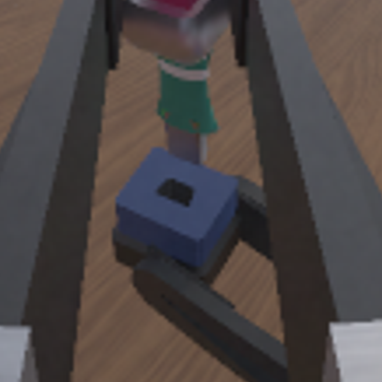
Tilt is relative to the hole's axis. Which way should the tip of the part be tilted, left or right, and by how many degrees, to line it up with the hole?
Left, 3 degrees

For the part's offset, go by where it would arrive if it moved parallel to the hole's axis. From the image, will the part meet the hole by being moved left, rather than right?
Yes

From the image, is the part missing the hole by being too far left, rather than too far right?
No
